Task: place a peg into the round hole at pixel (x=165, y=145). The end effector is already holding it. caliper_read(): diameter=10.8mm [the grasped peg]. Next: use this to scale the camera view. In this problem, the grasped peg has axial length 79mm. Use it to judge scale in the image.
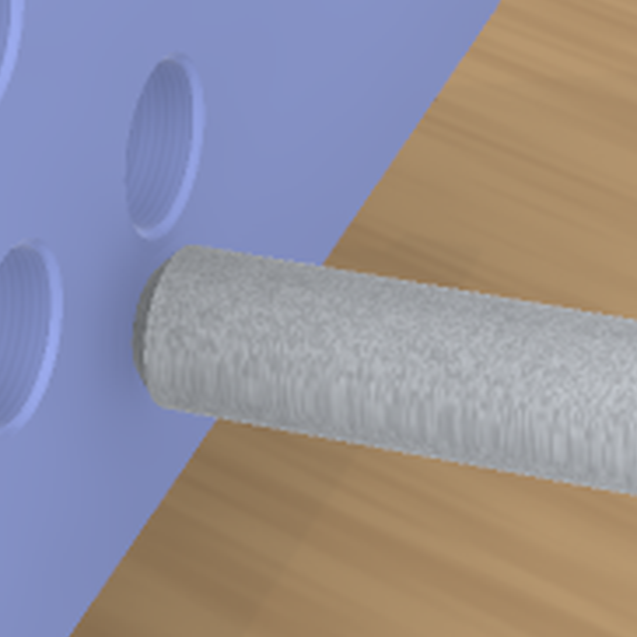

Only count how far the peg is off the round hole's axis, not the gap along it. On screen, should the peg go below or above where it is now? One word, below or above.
above
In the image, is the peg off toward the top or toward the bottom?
Bottom
